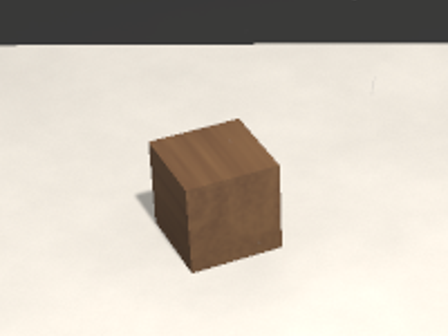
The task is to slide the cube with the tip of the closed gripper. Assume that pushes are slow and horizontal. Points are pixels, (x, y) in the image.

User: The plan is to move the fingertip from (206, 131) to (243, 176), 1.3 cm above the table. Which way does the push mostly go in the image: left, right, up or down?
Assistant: down

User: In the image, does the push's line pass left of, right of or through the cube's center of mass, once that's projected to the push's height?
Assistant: Right of it

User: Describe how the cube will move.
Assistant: It slides, and turns clockwise by about 15° (seen from above).
